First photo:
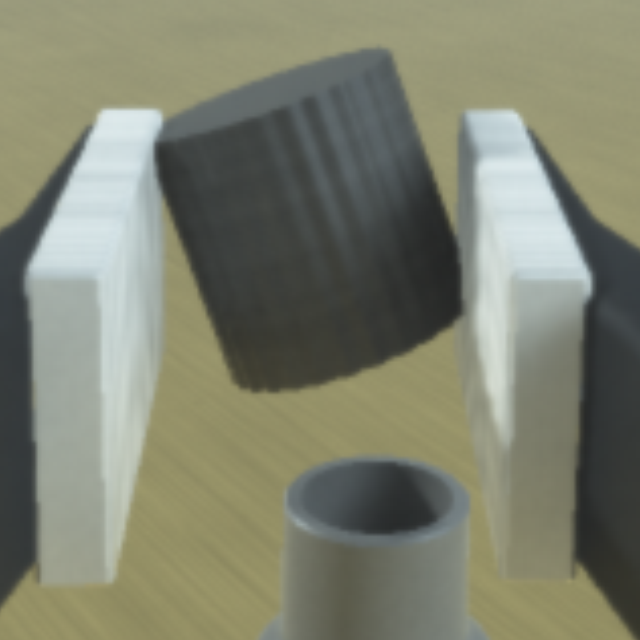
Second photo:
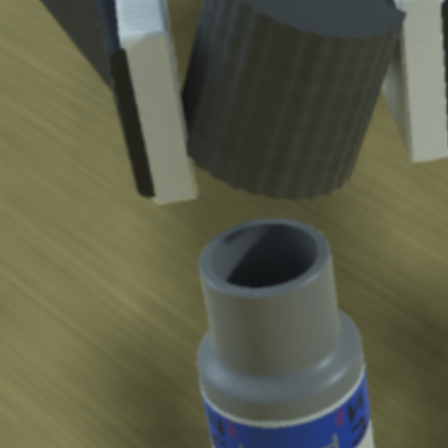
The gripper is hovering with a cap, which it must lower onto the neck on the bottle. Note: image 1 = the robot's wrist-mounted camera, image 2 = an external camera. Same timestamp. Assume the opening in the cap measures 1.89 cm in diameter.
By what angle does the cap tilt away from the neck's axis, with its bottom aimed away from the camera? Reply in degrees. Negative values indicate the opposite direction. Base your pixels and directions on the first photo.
-5
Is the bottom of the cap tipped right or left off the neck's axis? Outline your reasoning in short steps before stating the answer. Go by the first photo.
Bottom at (353,334)
20 mm back along its center line: (280,133)
If it were straight, that would be at (356,125)
The difference has a component of 76.1 px left
At about 11.11 px/mm, that's 76.1 / 11.11 = 6.8 mm
Its top leans asin(6.8 / 20) = 20° that way, so its bottom points right
Answer: Right
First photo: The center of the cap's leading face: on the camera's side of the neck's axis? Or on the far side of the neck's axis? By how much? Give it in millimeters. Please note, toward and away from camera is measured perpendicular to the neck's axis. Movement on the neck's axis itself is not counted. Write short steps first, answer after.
The first photo: bottom at (353,334), neck at (376,496)
The second photo: bottom at (265,142), neck at (264,255)
Let g be the gap along the axis, d the offset away from the first photo's camera, and s the offset to the right in the first photo
s ≈ -2.4 mm
In the first photo it looks 14.4 mm out along the axis: 0.89 g + 0.46 d = 14.4
In the second photo it looks 14.3 mm out along the axis: 0.81 g - 0.58 d = 14.3
Solving: g = 16.8 mm, d = -1.2 mm
Answer: 1.2 mm to the camera's side
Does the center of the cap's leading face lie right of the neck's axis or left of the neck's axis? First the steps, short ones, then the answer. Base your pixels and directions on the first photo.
Bottom at (353,334), neck at (376,496)
Gap along the axis ≈ 16.9 mm
Pushed straight on, it lands at (351,501)
Its miss has a component of 25.5 px left
Scale that way ≈ 10.54 px/mm
Offset = 25.5 / 10.54 = 2.4 mm
Answer: Left
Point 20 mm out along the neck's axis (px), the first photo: (380,298)
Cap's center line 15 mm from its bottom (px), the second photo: (294,44)
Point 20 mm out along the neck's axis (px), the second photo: (244,128)
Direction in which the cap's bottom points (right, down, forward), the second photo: [-0.31, 0.73, 0.60]
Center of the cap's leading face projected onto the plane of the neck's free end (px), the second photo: (281,247)
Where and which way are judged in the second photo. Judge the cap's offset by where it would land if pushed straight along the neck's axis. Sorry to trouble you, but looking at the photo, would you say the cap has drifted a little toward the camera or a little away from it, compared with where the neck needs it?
away
